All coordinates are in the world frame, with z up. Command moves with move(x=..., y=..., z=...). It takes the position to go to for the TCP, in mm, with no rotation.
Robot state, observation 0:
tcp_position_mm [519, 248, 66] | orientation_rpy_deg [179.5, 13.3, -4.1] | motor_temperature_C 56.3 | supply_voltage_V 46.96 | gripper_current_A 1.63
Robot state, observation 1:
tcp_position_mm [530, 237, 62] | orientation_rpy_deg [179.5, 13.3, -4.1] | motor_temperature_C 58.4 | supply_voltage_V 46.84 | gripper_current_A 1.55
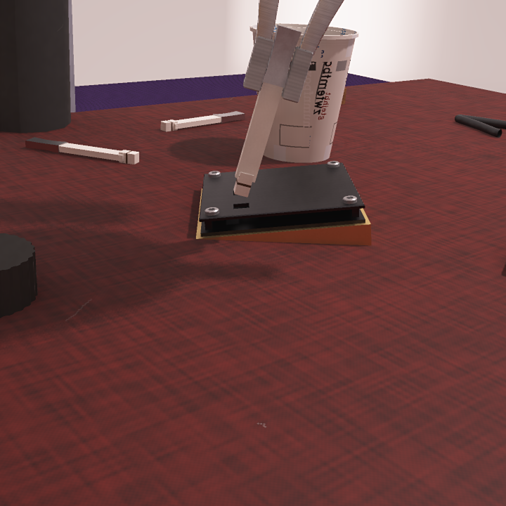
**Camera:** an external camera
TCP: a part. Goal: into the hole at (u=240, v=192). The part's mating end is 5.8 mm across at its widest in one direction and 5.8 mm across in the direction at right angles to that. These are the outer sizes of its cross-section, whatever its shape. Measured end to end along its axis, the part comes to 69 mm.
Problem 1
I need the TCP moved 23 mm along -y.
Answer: move(x=530, y=214, z=62)
